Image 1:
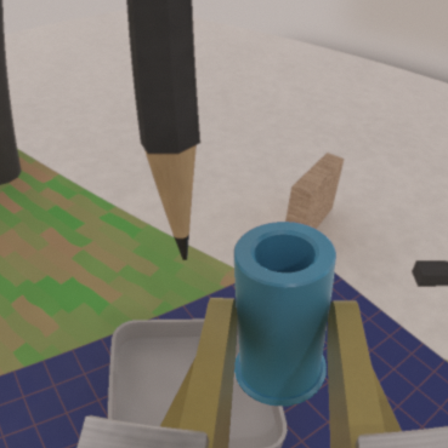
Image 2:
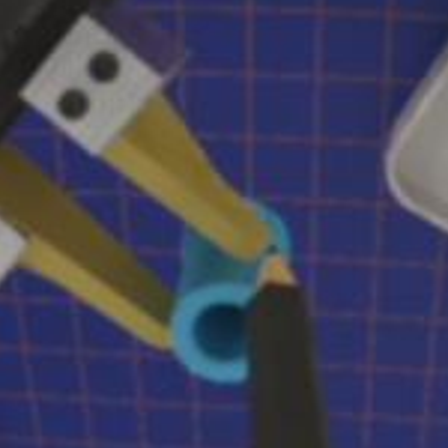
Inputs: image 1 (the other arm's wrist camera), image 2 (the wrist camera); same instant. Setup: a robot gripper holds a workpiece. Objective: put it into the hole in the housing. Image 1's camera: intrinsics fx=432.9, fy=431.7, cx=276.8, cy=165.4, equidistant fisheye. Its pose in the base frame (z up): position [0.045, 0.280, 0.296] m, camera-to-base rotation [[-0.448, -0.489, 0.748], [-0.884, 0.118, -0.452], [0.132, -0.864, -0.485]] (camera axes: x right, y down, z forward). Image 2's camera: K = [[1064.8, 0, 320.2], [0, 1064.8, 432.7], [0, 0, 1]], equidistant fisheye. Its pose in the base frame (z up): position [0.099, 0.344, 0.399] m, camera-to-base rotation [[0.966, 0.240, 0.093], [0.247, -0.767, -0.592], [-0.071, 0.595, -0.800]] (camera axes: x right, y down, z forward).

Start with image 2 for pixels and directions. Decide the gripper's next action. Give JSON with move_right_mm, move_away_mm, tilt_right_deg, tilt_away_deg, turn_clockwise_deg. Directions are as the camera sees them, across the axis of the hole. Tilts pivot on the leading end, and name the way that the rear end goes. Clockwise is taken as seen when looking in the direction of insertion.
{"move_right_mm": -6.5, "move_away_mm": 17.1, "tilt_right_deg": -3, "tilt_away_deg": -1, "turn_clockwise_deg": 0}
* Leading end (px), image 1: (184,258)
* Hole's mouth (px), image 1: (285,250)
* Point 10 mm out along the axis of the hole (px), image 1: (286,204)
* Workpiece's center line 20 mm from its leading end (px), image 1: (171,155)
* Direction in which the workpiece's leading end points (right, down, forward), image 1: [0.00, 0.91, 0.42]
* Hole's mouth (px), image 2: (225,334)
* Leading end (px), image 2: (272,247)
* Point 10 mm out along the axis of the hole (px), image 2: (221,362)
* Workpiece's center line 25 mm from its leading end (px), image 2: (278,317)
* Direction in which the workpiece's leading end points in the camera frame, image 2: [-0.08, -0.55, 0.83]
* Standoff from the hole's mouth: 1 mm
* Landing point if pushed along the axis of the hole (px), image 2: (272,245)
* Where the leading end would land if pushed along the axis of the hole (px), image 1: (185,263)
